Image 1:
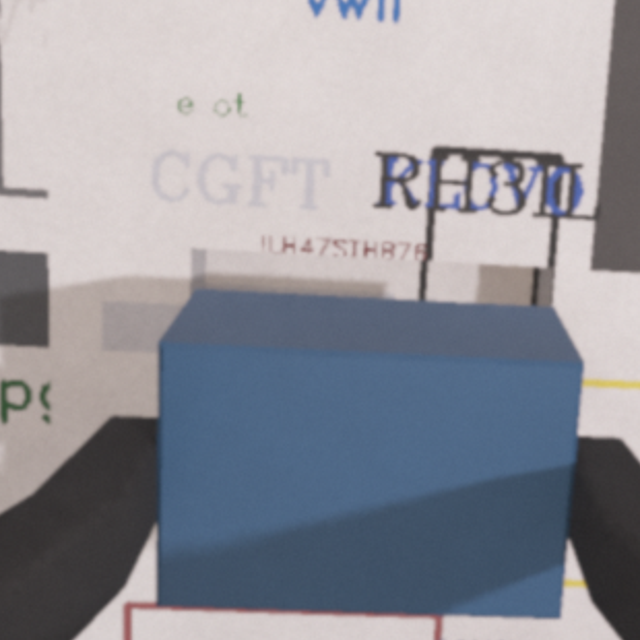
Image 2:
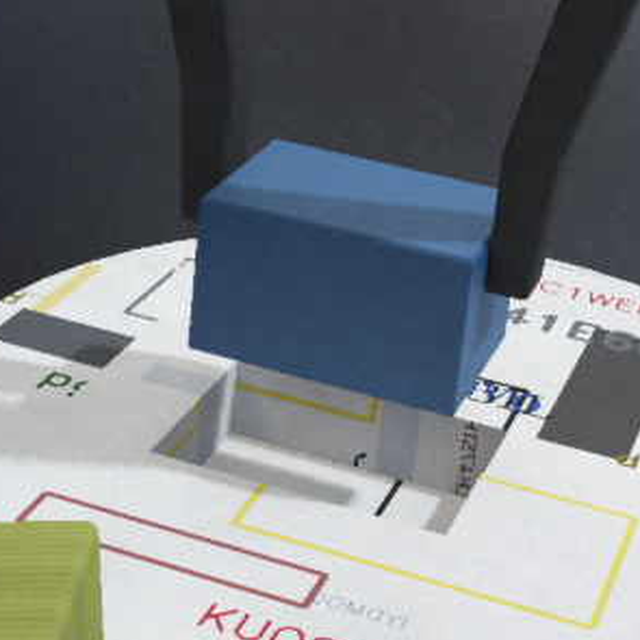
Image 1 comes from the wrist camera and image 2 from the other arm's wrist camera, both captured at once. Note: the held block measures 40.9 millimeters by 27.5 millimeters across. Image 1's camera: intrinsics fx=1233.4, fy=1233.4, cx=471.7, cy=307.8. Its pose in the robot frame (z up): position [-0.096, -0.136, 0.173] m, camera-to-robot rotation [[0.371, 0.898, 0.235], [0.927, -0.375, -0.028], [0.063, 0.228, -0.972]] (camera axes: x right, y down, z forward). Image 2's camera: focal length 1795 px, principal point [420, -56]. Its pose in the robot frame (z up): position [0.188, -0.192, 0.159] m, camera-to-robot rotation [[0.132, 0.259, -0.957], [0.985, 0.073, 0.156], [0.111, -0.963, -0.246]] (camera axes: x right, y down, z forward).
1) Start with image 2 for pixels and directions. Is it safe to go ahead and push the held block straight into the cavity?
Yes. It's lined up and straight, so push it straight in.
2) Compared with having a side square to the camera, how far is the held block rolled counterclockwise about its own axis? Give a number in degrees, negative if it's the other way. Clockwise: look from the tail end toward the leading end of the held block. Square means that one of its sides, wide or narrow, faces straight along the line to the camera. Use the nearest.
-17
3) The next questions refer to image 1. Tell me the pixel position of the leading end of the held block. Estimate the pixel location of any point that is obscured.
[371, 410]
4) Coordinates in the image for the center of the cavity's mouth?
[368, 380]
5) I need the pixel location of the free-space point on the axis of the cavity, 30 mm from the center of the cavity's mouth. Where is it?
[363, 461]
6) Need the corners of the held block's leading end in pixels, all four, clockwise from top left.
[201, 292], [548, 310], [531, 521], [197, 509]
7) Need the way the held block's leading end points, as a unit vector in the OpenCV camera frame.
[-0.06, -0.23, 0.97]
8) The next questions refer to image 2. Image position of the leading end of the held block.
[350, 344]
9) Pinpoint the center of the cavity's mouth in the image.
[333, 440]
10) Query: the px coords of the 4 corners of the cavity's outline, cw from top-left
[237, 359], [506, 430], [445, 535], [148, 451]
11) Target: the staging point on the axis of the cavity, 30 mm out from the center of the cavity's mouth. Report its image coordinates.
[353, 259]
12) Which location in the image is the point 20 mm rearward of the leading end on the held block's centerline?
[363, 221]
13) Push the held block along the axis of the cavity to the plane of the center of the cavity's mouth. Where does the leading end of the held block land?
[339, 438]
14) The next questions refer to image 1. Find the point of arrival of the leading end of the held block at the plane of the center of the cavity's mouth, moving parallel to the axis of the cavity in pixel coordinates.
[373, 373]
